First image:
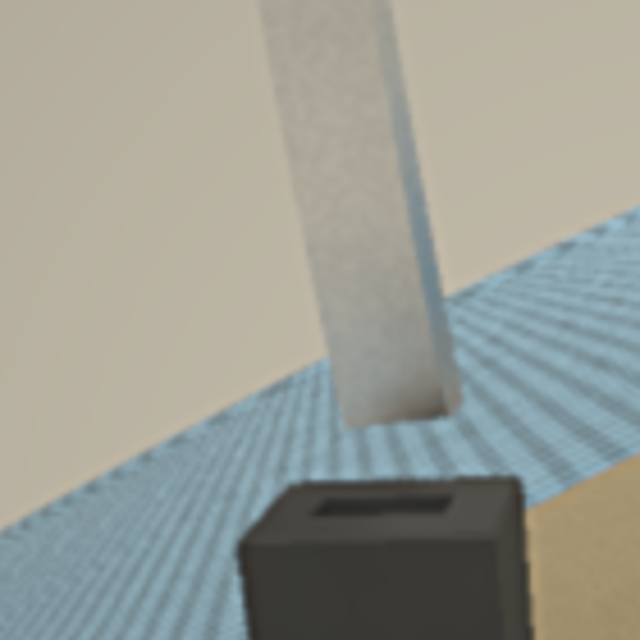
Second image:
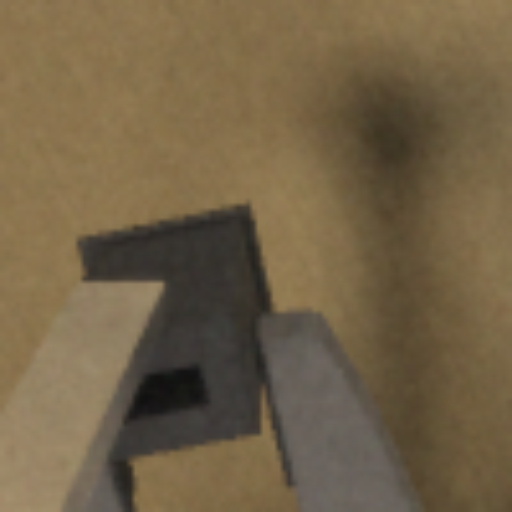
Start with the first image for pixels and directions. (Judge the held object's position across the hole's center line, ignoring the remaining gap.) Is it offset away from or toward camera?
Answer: Away
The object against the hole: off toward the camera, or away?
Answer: away
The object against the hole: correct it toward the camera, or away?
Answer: toward the camera
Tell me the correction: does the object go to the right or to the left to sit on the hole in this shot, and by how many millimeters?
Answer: To the left, 2.1 millimeters
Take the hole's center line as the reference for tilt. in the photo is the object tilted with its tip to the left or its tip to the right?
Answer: right
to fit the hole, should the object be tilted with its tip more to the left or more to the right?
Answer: left
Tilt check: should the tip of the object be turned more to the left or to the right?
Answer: left
